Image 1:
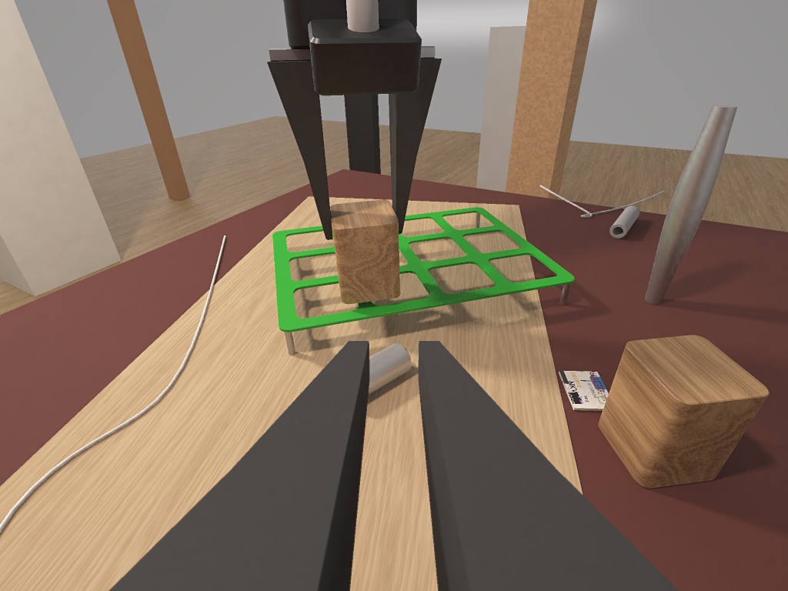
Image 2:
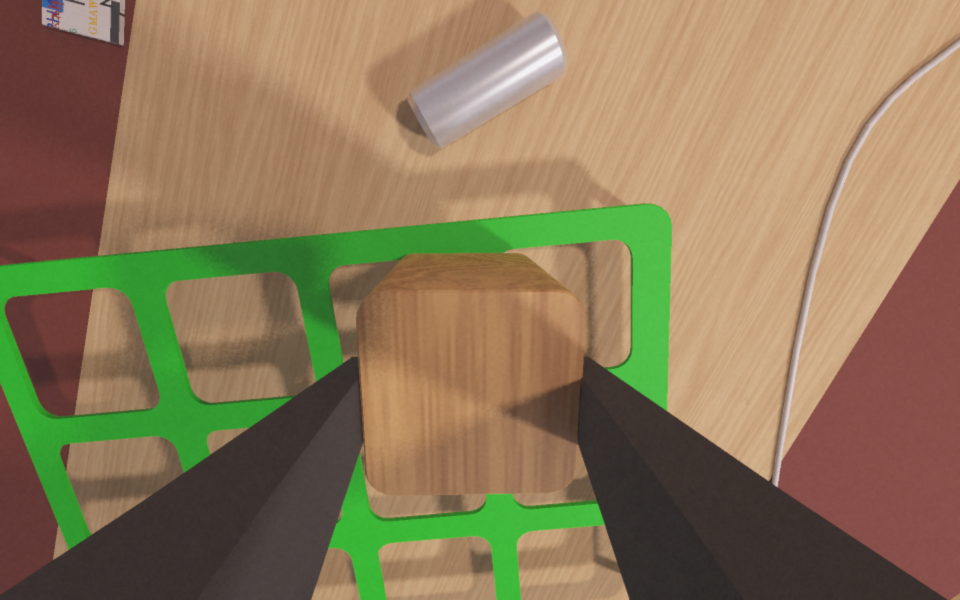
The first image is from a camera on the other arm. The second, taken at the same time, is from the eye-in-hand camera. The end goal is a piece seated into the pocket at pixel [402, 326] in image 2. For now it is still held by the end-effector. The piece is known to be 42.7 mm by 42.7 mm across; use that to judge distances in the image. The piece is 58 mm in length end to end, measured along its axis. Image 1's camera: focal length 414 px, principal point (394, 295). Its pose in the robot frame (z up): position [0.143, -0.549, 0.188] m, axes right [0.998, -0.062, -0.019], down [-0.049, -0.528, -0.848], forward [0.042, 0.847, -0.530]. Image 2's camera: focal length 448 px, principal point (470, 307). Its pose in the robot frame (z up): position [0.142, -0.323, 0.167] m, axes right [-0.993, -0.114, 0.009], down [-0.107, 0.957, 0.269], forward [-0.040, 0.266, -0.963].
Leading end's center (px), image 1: (368, 285)
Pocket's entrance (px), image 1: (395, 287)
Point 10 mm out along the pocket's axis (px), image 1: (395, 275)
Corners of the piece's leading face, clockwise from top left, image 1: (337, 274), (391, 268), (401, 297), (341, 305)
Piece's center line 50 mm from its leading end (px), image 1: (363, 223)
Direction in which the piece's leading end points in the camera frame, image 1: [0.03, 0.83, 0.56]
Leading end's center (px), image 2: (466, 320)
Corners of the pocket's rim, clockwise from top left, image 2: (323, 267), (462, 254), (474, 381), (347, 393)
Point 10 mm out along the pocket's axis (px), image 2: (397, 336)
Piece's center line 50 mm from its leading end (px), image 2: (470, 382)
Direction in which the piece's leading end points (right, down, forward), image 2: [-0.03, -0.24, 0.97]
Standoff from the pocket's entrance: 6.2 mm
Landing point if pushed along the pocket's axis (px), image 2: (466, 314)
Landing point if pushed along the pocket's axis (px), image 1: (368, 292)
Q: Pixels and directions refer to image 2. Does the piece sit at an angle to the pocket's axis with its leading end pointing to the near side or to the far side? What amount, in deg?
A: Far side, 2 degrees
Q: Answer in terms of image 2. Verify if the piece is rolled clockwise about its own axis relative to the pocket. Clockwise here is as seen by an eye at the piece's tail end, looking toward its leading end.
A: Yes
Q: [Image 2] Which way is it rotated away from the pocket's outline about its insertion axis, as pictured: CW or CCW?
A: CW
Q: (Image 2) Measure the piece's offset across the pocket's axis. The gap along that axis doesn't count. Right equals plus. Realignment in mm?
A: -19.8 mm
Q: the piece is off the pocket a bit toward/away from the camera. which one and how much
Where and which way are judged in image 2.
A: toward, 9.0 mm
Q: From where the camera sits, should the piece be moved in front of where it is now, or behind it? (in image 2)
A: behind
